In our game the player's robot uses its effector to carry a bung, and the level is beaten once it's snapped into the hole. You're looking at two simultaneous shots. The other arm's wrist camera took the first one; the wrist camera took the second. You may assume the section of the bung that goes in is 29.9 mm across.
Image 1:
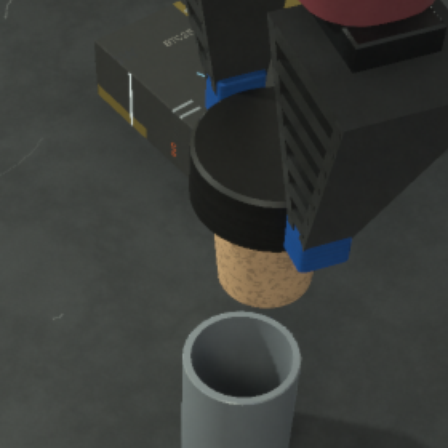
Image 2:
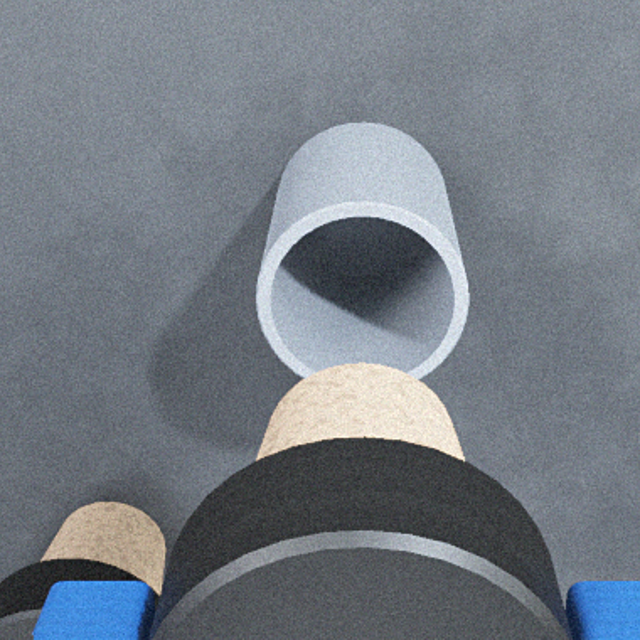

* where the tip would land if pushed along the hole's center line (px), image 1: [256, 352]
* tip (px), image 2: [360, 446]
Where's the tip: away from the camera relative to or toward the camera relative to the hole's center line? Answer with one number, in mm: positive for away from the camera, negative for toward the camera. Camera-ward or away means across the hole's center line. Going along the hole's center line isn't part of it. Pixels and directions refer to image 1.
1.7
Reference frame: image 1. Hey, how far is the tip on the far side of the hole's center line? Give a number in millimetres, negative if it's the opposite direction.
1.7
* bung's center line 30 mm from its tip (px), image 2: [360, 603]
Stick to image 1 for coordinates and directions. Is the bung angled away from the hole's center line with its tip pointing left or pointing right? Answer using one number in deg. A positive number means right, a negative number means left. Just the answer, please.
0
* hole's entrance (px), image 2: [362, 302]
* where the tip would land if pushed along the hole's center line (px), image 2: [360, 327]
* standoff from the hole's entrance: 35.4 mm
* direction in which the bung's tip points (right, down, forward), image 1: [0.03, 0.57, 0.82]
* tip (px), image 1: [264, 272]
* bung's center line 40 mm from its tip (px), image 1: [276, 160]
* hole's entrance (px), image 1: [241, 356]
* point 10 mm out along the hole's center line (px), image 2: [362, 330]
